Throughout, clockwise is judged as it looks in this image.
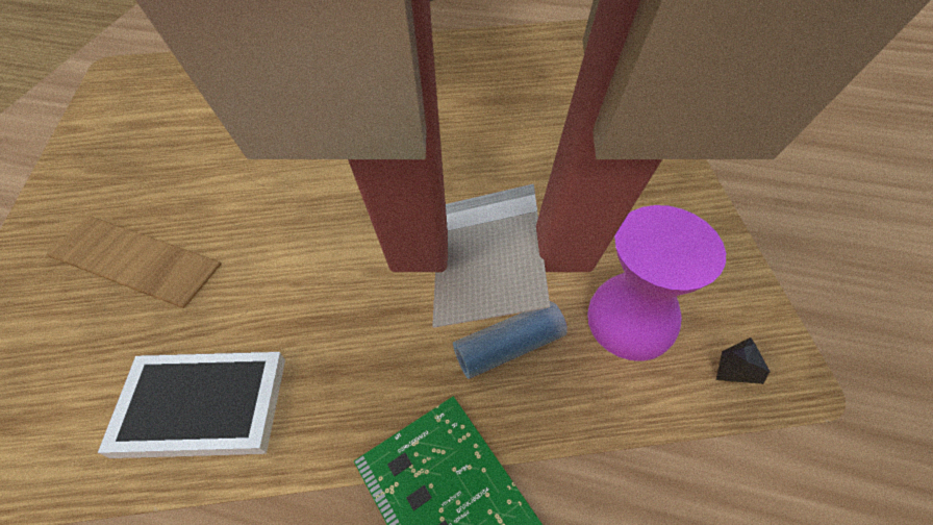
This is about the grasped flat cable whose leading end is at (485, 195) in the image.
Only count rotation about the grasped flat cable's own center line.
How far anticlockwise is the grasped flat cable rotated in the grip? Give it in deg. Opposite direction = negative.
17.2

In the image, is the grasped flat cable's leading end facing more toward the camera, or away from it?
away
